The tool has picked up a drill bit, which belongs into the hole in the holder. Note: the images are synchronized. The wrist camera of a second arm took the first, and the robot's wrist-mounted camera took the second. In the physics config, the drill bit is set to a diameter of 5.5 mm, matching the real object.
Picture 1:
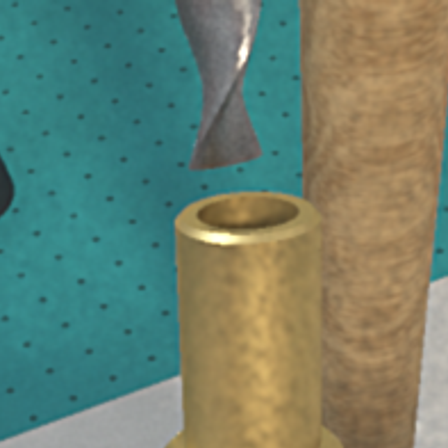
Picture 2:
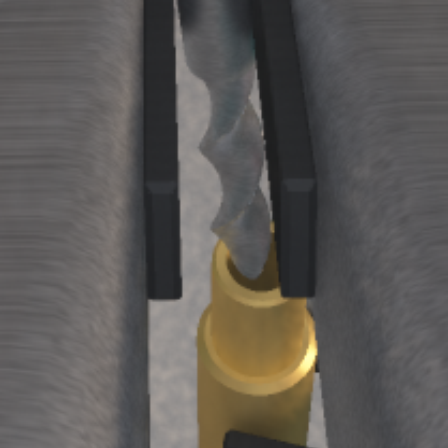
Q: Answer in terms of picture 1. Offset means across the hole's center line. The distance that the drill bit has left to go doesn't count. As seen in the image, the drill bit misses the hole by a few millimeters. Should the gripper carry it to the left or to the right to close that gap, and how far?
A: To the right, 1.3 mm
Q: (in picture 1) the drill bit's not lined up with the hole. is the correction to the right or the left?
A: to the right
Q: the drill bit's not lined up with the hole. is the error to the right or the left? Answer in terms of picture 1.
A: to the left
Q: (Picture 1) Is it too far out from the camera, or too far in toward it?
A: Too far out from the camera, 1.3 mm.
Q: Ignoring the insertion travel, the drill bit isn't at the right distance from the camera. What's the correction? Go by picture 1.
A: Bring it closer to the camera.
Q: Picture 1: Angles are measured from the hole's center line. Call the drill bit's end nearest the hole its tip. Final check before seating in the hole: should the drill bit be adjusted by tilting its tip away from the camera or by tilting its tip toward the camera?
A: It should be adjusted by tilting its tip 4° away from the camera.
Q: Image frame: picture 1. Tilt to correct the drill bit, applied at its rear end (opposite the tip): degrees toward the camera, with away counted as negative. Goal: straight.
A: 4°
